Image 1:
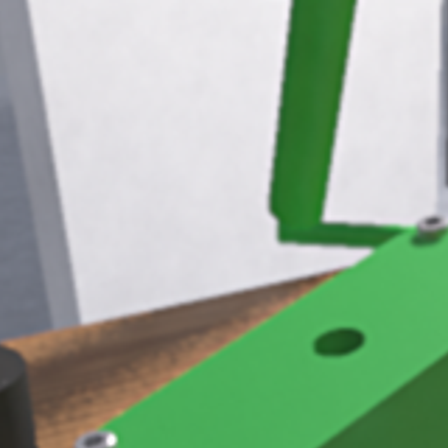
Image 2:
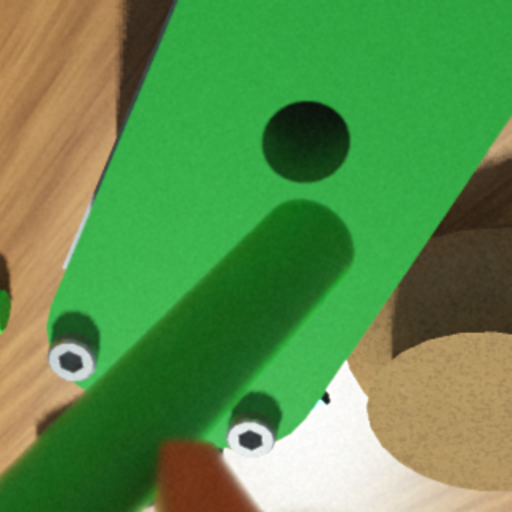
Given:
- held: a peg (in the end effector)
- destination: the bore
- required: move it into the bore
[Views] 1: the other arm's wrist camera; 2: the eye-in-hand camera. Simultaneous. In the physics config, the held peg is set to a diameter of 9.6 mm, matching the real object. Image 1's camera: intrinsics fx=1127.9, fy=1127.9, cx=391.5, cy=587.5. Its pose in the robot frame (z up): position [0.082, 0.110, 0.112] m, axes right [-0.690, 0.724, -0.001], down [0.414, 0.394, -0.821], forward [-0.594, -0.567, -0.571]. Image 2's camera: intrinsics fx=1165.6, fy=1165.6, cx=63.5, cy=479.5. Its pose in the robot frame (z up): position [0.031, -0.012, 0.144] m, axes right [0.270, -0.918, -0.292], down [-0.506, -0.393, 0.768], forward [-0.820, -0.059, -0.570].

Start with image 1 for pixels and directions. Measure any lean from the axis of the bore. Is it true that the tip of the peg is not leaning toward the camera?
Yes

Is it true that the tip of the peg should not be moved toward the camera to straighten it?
No

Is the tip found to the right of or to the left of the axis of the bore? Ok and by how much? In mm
3 mm left

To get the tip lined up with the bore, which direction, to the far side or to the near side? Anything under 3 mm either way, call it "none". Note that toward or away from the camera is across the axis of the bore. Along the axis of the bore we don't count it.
none

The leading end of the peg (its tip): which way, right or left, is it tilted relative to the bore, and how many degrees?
Left, 18°

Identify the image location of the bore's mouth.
(338, 342)

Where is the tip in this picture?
(295, 215)

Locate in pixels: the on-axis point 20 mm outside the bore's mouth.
(317, 239)

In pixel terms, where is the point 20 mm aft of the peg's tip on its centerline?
(310, 99)

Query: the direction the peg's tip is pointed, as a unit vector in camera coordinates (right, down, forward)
[-0.18, 0.63, 0.76]

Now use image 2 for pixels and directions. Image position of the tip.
(311, 241)

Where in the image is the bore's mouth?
(305, 142)

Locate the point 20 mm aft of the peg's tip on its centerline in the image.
(213, 344)

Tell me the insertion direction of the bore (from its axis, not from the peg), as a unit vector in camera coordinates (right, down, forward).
[0.23, -0.65, 0.73]

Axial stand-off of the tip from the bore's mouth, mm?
25 mm

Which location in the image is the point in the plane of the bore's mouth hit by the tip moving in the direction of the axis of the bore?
(328, 129)

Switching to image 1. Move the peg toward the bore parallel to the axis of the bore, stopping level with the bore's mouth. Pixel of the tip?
(323, 346)

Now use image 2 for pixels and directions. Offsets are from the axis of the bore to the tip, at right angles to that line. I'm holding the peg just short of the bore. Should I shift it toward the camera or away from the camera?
I should shift it away from the camera.

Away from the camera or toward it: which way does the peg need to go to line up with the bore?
away
